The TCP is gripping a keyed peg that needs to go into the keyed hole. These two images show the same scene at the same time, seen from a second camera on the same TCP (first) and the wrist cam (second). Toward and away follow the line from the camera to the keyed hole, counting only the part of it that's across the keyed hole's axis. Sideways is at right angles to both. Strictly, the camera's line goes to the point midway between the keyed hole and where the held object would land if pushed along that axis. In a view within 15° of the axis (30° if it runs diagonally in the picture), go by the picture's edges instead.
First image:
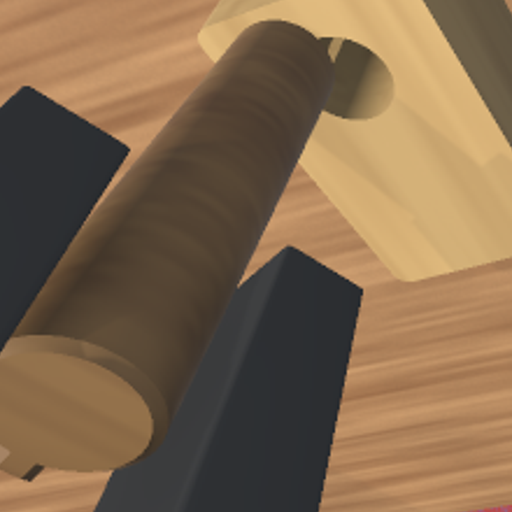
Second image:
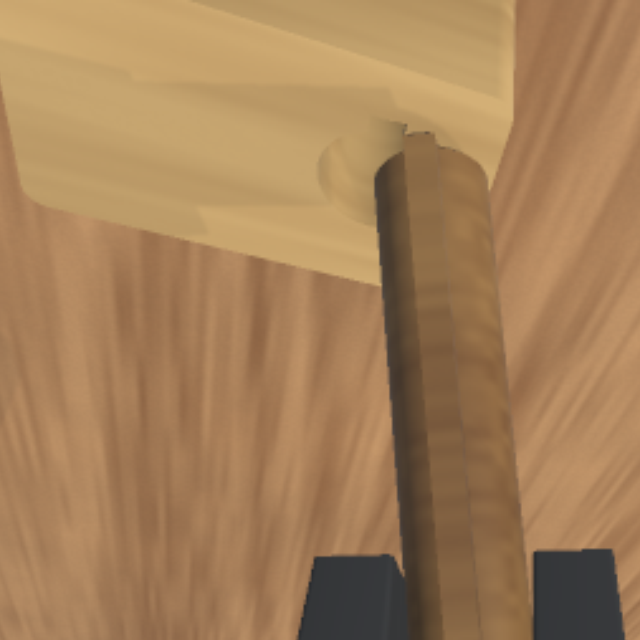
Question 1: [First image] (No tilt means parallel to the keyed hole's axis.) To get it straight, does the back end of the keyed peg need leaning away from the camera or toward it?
Away from the camera

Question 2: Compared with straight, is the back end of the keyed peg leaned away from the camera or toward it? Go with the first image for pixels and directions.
Toward the camera

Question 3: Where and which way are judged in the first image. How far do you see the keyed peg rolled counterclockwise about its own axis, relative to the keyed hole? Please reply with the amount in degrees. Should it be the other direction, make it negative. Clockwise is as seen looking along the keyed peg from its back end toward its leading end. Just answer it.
21.4
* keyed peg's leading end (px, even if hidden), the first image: [285, 66]
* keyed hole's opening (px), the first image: [344, 80]
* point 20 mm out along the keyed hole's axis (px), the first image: [306, 169]
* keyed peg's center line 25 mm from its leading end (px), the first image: [236, 143]
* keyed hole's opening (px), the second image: [376, 182]
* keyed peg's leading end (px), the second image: [431, 178]
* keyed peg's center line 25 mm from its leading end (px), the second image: [447, 370]
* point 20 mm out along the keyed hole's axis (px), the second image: [363, 305]
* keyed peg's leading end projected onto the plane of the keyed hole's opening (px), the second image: [432, 163]
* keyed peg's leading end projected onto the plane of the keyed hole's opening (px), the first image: [290, 56]
